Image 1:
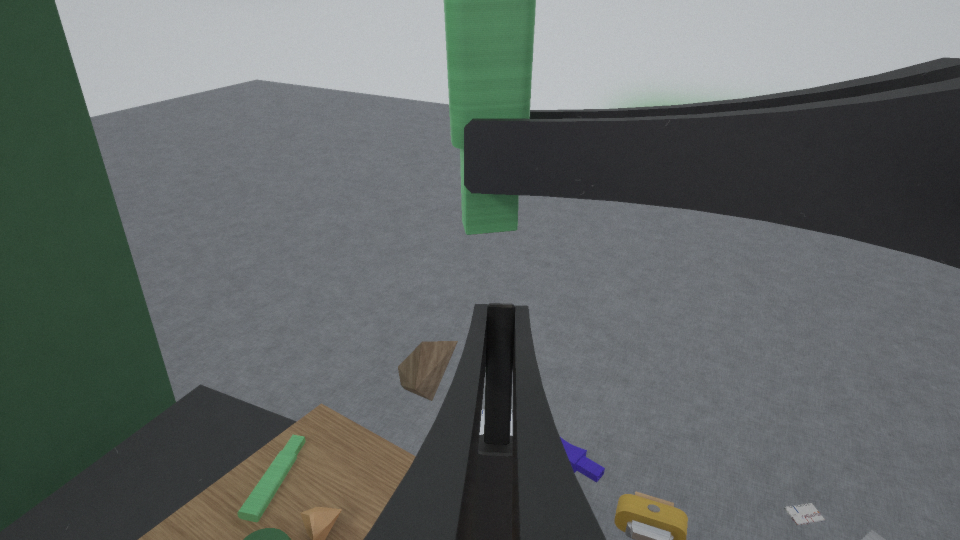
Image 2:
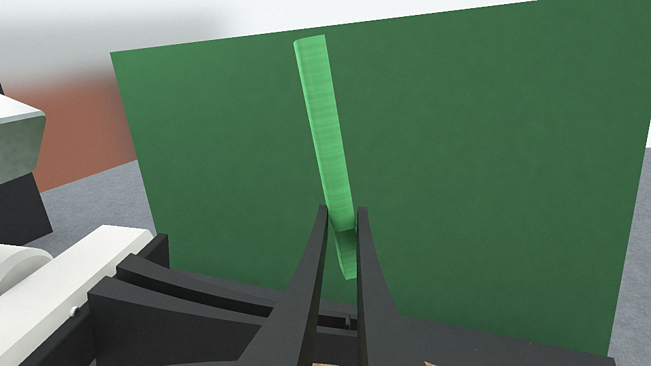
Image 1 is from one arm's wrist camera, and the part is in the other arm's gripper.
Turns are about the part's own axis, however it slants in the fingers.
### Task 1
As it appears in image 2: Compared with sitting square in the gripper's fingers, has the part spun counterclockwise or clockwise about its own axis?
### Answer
Counterclockwise
